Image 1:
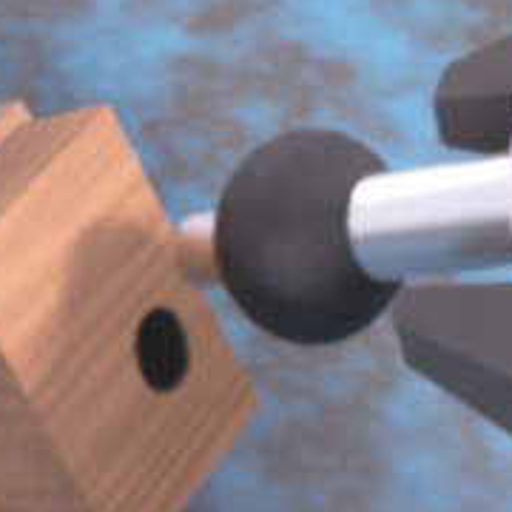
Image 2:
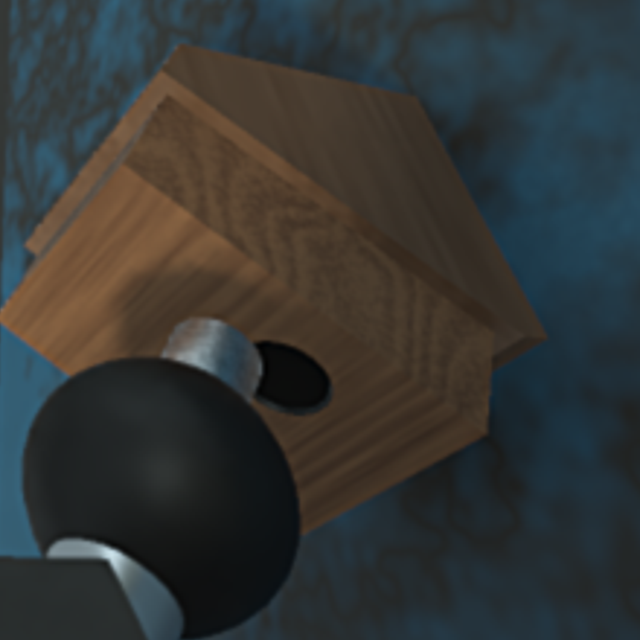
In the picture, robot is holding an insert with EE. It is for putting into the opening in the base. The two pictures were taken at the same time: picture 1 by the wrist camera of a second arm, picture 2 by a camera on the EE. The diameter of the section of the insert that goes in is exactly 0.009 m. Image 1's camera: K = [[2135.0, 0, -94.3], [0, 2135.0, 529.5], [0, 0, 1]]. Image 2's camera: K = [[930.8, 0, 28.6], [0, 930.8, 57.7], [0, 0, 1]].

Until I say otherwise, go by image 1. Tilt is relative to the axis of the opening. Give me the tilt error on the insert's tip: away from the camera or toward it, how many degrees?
Away from the camera, 2°
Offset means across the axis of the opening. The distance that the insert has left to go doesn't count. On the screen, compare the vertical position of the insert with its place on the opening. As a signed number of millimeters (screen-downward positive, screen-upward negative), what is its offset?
-10 mm
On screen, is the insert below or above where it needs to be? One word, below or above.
above
